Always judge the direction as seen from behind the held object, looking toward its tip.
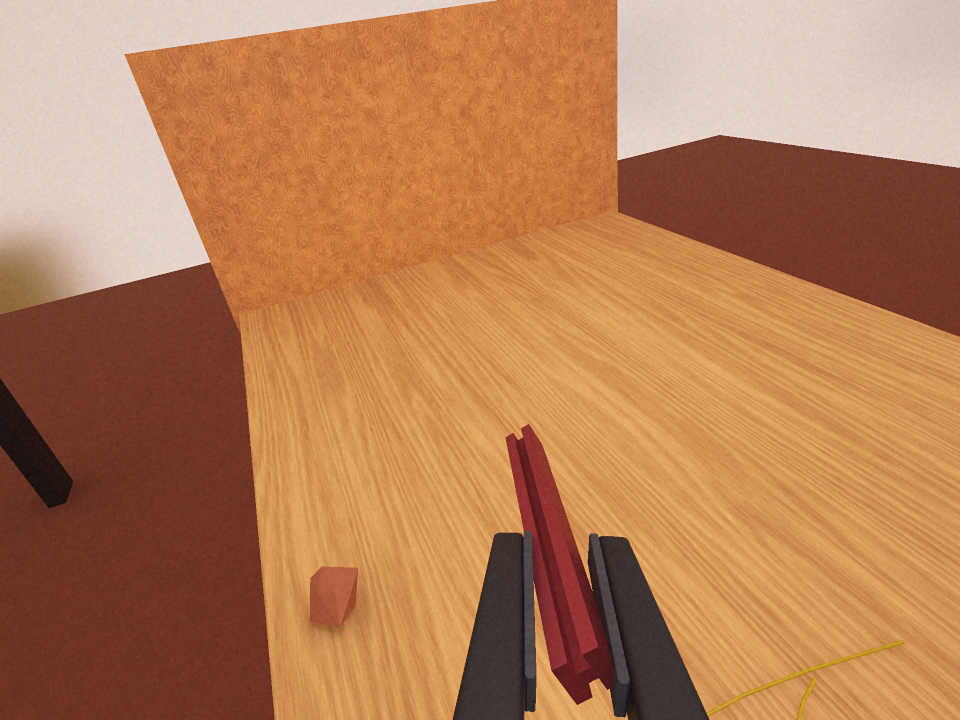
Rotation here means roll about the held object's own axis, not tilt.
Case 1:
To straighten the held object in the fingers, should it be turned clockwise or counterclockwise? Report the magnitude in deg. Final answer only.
Clockwise, 31°
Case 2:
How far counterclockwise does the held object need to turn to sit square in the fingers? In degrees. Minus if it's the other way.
-31
